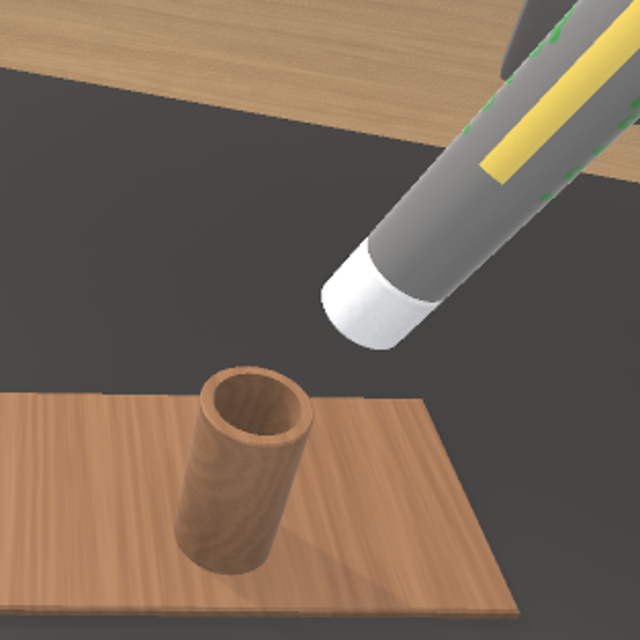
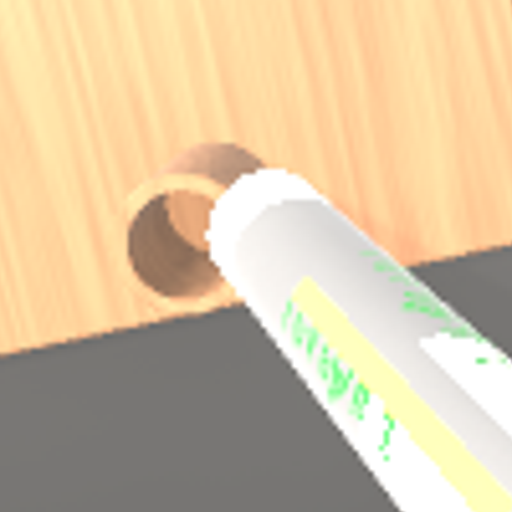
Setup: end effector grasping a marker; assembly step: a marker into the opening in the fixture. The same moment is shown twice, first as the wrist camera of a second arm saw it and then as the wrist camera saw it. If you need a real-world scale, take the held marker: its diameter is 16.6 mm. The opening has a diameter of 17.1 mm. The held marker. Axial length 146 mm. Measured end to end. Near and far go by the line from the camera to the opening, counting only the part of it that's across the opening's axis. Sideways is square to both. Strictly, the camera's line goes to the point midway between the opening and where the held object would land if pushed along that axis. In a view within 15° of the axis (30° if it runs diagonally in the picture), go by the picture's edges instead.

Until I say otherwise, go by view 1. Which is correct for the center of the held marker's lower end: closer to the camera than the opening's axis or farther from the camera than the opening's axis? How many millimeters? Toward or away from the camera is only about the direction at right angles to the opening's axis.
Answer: Farther, 8.9 mm
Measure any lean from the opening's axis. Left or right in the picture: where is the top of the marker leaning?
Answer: Right
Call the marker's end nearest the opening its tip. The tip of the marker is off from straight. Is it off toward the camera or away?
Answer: away
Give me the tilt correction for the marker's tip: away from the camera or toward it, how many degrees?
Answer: Toward the camera, 3°
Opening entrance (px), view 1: [257, 403]
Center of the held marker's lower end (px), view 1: [358, 316]
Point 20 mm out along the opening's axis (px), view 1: [278, 324]
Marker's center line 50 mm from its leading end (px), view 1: [568, 101]
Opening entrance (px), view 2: [183, 245]
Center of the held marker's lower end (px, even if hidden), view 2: [266, 228]
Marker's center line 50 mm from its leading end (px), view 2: [388, 359]
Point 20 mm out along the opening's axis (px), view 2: [162, 273]
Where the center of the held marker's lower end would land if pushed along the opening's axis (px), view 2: [278, 204]
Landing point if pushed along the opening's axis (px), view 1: [331, 393]
